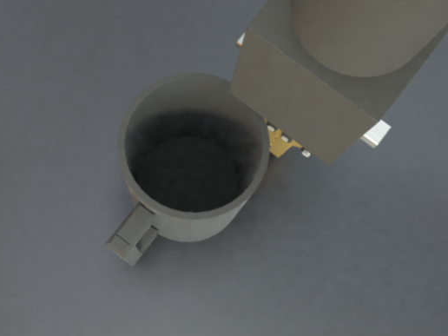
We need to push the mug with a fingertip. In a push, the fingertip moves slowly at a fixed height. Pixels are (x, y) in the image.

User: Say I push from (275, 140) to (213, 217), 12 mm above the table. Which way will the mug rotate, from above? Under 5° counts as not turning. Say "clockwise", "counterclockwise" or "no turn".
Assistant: clockwise
